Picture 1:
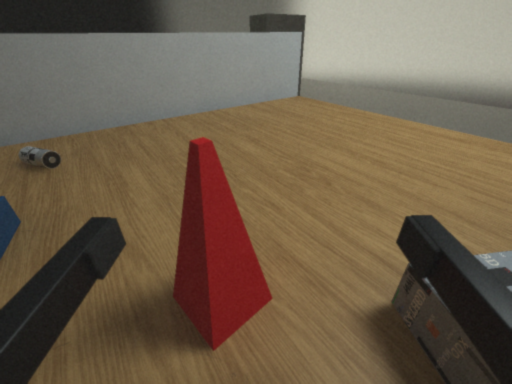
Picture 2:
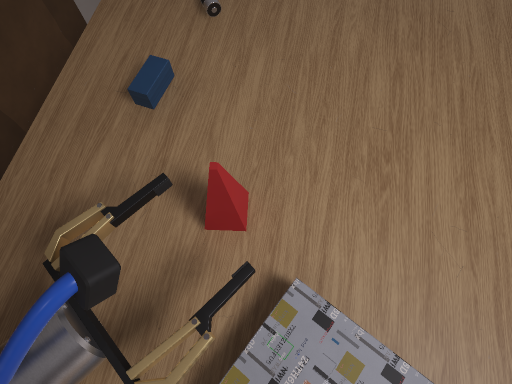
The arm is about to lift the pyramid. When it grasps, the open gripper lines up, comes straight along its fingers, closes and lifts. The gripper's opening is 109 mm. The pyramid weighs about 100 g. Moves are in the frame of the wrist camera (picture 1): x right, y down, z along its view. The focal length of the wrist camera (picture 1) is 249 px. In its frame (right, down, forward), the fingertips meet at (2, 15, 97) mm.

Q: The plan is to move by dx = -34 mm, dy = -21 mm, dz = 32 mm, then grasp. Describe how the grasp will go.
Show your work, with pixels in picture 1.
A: Open fingertips: (89, 180) and (297, 178)
Their height above the table: 94 mm
Way in: clear.
The fingers overlap it by 15 mm from their tips.
Width at the pads: 25 mm
Once gripped, the pads press on it about 15° from head-on.
Weight: about 100 g
Center of mass: (217, 264)
The pads can hold that.
Answer: It's held firmly, and lifts cleanly.
